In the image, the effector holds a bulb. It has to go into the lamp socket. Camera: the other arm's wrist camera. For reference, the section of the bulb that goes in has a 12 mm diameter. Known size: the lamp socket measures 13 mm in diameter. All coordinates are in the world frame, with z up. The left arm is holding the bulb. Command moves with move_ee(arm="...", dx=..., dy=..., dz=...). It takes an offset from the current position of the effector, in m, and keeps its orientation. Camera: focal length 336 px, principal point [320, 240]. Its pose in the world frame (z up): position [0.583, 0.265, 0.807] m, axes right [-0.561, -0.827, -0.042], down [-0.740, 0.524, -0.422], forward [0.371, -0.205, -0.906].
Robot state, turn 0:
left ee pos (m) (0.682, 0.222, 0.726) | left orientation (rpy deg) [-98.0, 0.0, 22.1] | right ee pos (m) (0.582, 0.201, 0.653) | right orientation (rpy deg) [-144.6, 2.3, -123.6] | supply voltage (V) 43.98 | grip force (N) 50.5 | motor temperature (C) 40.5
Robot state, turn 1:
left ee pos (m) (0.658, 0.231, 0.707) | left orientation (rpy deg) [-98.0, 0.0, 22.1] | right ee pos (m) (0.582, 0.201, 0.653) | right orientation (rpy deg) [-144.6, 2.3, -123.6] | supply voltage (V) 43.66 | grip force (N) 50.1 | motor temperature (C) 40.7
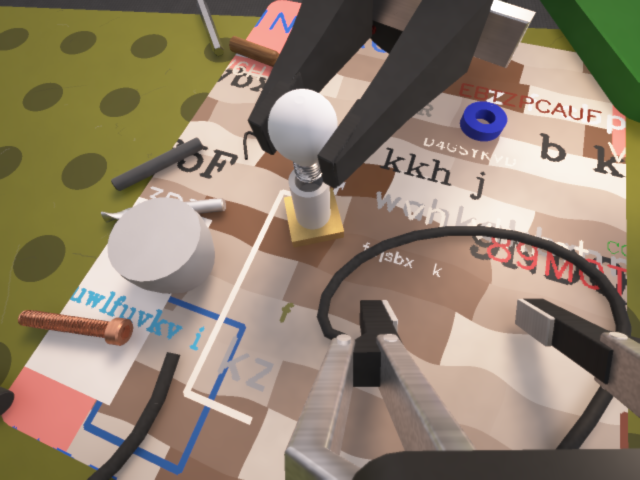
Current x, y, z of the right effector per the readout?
(0.582, 0.201, 0.653)
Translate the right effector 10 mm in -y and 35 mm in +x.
move_ee(arm="right", dx=0.035, dy=-0.010, dz=0.000)
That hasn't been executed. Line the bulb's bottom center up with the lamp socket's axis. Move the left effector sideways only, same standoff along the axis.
move_ee(arm="left", dx=0.000, dy=0.000, dz=0.000)
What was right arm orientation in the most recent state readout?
[-144.6, 2.3, -123.6]
